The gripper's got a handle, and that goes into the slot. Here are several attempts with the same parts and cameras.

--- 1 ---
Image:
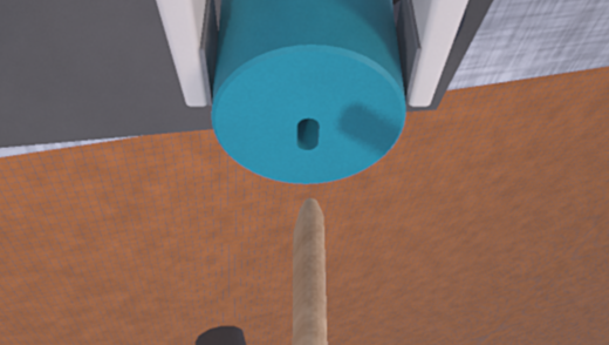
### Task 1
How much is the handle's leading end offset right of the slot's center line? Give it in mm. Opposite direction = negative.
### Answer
-0.3

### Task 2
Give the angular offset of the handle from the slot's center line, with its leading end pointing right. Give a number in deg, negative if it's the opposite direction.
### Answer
+0.5

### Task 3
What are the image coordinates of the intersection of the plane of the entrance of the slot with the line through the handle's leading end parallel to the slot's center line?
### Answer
(305, 93)

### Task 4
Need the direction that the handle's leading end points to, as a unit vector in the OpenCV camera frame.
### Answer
[0.01, -0.88, 0.47]

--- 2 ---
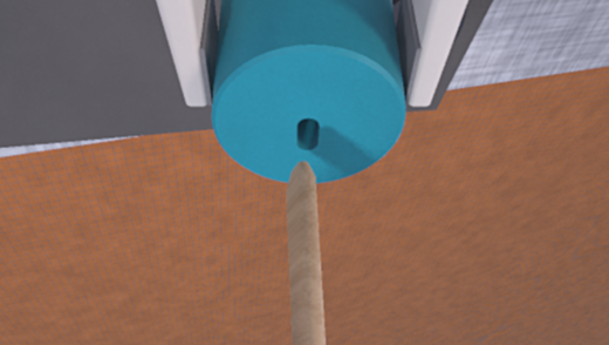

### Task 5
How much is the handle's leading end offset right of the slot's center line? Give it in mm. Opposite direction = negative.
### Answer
-1.9

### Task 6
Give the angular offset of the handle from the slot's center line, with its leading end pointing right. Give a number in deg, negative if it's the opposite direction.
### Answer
-1.8

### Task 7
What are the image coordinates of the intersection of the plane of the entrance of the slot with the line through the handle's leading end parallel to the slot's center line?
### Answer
(299, 127)

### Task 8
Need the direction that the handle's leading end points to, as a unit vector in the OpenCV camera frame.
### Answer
[-0.03, -0.93, 0.38]

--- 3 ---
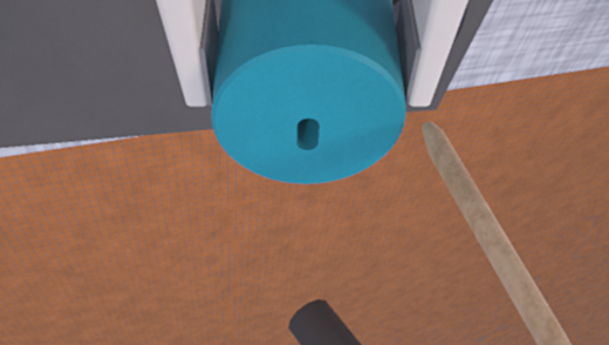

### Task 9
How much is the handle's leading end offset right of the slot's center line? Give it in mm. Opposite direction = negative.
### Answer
+26.7

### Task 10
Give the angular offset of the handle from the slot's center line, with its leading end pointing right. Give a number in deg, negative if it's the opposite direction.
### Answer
-18.1

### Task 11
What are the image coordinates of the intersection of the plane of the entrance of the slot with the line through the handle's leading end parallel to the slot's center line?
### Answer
(427, 127)

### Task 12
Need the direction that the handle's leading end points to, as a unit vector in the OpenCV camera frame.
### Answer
[-0.31, -0.84, 0.44]

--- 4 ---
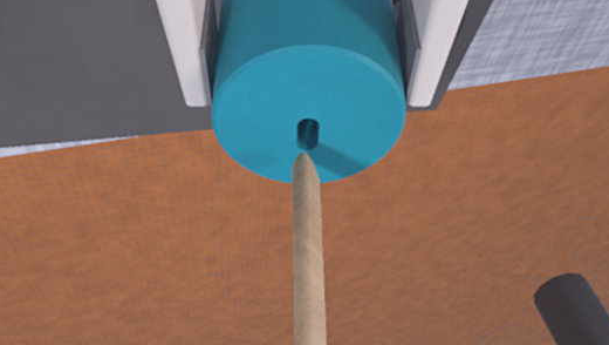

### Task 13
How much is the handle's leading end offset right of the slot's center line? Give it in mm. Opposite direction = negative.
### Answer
-0.6

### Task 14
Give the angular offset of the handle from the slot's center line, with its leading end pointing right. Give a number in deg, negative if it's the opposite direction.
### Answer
-0.5

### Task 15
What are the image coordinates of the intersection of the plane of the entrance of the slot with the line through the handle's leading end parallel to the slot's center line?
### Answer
(305, 147)

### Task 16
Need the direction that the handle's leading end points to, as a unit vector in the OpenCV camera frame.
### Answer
[-0.01, -0.88, 0.47]

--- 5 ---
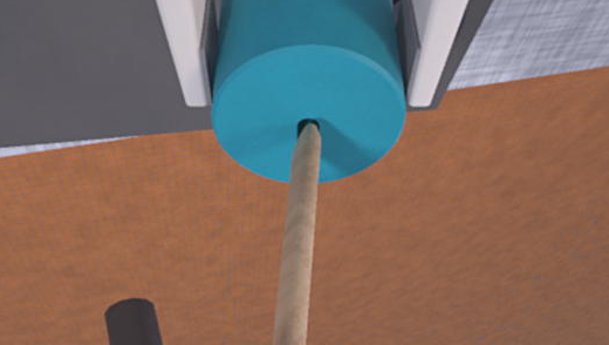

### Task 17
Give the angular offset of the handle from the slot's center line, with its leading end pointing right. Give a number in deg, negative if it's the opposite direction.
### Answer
+4.9

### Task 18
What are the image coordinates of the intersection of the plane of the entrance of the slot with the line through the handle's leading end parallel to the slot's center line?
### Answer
(307, 127)

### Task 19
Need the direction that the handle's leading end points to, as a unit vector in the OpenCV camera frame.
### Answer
[0.09, -0.89, 0.46]

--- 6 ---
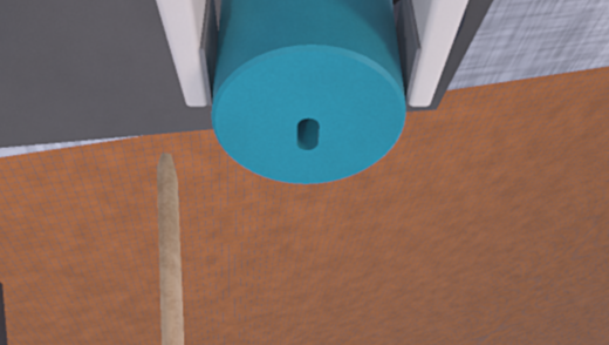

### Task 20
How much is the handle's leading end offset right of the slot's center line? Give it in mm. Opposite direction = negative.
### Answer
-31.7

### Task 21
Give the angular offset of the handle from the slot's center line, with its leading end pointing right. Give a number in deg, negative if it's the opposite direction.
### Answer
-6.3

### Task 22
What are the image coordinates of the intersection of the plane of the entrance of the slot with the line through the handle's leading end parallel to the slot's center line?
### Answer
(168, 144)

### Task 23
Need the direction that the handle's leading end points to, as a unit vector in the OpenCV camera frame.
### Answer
[-0.09, -0.96, 0.26]

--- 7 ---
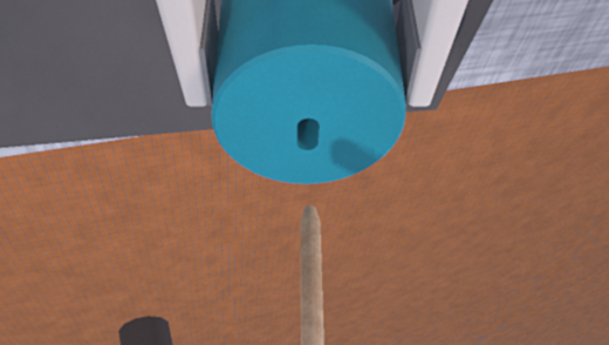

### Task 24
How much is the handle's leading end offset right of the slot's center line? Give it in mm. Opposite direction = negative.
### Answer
0.0

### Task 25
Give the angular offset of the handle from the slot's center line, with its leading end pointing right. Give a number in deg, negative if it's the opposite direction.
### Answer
0.0

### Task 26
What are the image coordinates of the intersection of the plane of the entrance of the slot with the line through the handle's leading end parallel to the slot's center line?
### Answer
(307, 134)

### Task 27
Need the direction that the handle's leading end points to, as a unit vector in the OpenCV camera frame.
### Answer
[0.00, -0.89, 0.46]

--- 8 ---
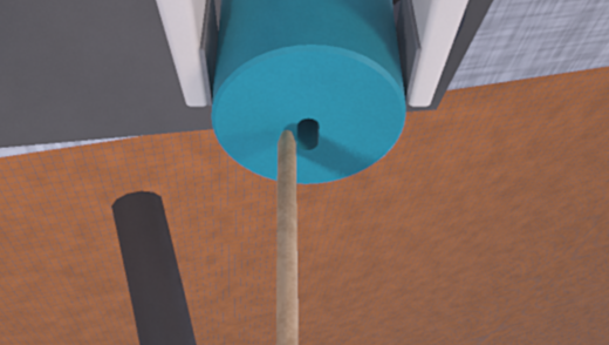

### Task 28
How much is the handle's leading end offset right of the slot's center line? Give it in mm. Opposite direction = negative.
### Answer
-4.8

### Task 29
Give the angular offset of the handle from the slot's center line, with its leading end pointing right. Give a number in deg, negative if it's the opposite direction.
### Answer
-0.2

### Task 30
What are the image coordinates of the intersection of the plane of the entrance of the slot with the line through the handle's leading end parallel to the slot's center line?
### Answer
(286, 133)

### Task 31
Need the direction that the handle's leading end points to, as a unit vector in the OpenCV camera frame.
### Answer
[0.00, -0.89, 0.47]
